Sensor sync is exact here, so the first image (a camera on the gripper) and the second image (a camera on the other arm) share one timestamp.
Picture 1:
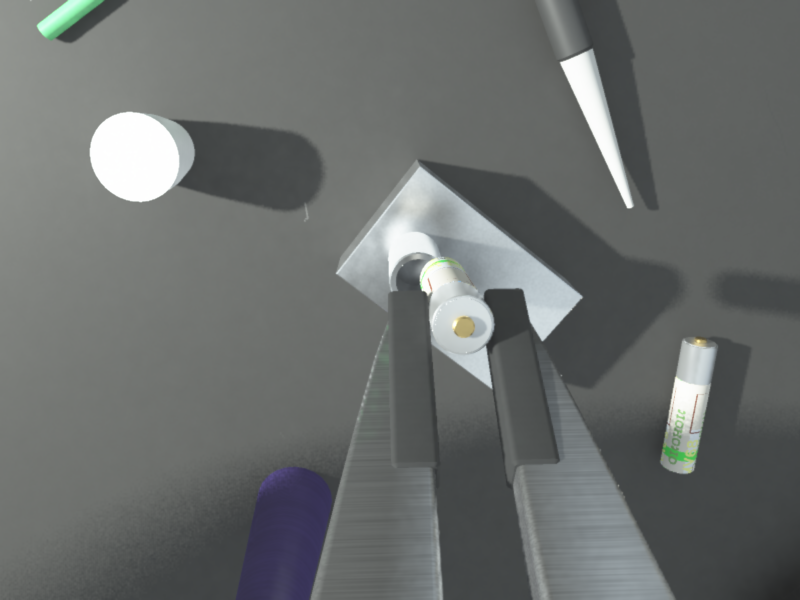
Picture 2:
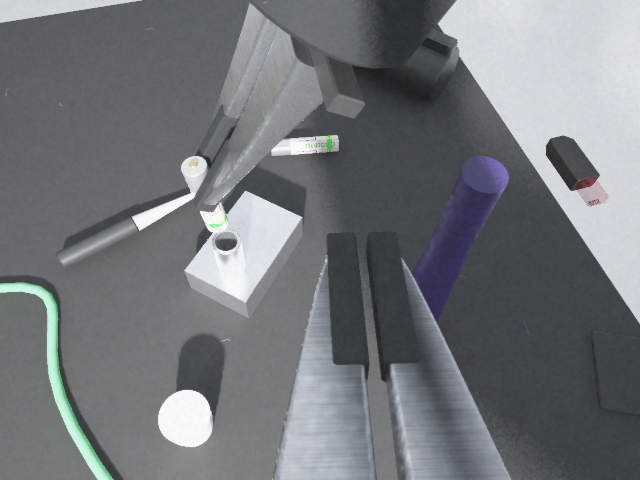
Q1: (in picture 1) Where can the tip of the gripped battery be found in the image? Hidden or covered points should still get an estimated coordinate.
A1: (442, 279)
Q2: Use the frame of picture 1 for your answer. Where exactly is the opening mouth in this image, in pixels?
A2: (418, 281)
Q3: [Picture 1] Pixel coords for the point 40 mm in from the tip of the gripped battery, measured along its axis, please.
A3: (460, 320)
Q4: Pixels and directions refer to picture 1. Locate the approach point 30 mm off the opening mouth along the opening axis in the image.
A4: (424, 320)
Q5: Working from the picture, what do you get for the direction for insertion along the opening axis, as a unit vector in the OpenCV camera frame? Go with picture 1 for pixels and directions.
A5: [-0.02, -0.29, 0.96]
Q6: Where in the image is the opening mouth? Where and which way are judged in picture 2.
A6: (226, 241)
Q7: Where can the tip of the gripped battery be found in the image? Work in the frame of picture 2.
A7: (217, 223)
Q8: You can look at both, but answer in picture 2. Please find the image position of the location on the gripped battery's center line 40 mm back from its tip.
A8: (196, 171)
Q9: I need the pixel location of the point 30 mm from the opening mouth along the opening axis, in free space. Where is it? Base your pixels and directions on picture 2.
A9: (217, 205)
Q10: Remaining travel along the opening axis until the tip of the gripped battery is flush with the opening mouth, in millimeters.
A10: 8.2 mm
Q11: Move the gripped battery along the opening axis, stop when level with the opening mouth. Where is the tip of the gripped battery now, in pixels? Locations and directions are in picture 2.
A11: (220, 232)
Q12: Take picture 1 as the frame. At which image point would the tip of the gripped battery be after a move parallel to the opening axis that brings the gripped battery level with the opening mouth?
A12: (440, 270)
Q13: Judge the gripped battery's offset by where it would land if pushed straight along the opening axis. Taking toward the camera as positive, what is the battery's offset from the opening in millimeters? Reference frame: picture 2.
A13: -5.6 mm
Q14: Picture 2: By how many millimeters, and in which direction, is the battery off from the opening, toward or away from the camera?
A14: 5.6 mm away from the camera
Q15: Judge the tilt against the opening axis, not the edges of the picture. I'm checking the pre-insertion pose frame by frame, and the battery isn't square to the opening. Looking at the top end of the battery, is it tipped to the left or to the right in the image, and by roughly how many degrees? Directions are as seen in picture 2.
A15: To the left, about 5°
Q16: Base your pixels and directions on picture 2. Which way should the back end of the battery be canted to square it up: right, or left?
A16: It should be canted right.
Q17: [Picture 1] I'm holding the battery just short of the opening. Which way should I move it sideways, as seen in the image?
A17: Left.
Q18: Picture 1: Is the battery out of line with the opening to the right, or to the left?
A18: right
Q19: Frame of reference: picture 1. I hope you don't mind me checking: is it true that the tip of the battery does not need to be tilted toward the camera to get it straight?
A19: No
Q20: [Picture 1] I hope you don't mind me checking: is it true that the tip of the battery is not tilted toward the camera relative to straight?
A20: Yes
